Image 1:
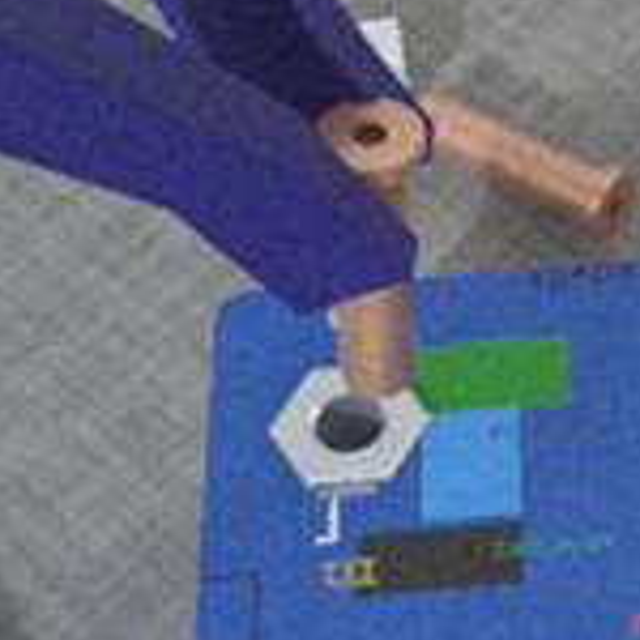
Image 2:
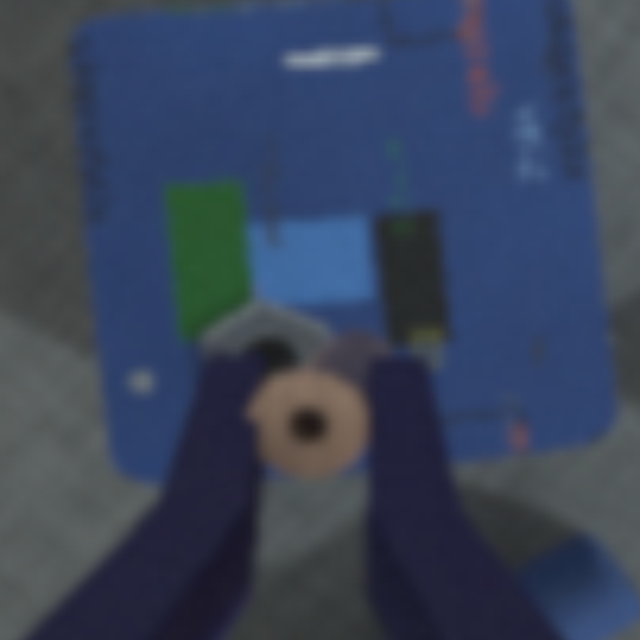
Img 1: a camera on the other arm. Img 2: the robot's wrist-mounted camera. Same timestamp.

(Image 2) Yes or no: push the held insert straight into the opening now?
No. Swing the held insert's tail end 7° to the right and 5° toward the bottom of the picture, pivoting on its tip. Shift the held insert 10.0 mm to the left and 6.9 mm toward the bottom of the picture. Then slide it straight in.
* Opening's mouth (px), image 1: (349, 420)
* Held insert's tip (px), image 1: (378, 372)
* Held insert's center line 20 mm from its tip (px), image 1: (372, 220)
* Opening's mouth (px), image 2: (268, 367)
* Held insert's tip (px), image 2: (357, 361)
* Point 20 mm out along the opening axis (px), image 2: (256, 417)
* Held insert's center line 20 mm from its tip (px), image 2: (327, 400)
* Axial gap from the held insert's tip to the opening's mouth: 21.8 mm
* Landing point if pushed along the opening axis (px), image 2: (358, 313)
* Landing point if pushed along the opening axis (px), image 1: (406, 500)

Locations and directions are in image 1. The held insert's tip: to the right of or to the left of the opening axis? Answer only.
Right

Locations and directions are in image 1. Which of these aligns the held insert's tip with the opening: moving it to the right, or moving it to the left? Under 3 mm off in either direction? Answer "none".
Left
